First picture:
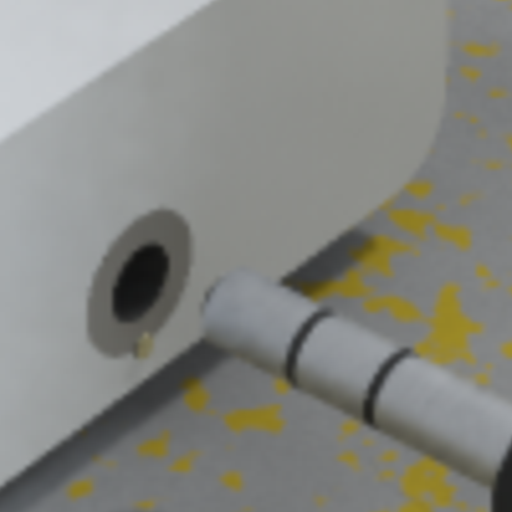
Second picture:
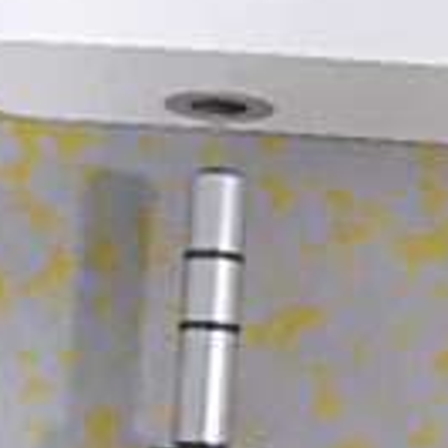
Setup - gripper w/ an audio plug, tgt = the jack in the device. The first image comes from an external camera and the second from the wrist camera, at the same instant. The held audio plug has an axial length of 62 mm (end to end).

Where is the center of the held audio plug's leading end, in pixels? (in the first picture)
x=220, y=300
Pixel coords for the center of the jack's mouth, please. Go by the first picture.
x=139, y=283
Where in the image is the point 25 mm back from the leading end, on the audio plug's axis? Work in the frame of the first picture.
x=482, y=436
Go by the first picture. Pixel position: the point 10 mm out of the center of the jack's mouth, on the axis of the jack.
x=239, y=334
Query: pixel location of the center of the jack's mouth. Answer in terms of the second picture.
x=219, y=106
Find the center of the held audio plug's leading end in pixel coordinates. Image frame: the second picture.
x=220, y=172
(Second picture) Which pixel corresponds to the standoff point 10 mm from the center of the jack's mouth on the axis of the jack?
x=213, y=196
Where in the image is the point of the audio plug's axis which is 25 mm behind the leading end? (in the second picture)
x=204, y=404
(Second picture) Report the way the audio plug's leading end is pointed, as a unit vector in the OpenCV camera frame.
[0.07, -0.98, 0.16]
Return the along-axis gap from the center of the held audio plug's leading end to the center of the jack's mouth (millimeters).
7.7 mm
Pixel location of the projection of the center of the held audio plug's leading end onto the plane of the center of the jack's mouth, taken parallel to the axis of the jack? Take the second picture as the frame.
x=224, y=102
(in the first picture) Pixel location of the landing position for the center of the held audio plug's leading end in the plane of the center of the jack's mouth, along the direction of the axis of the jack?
x=143, y=262
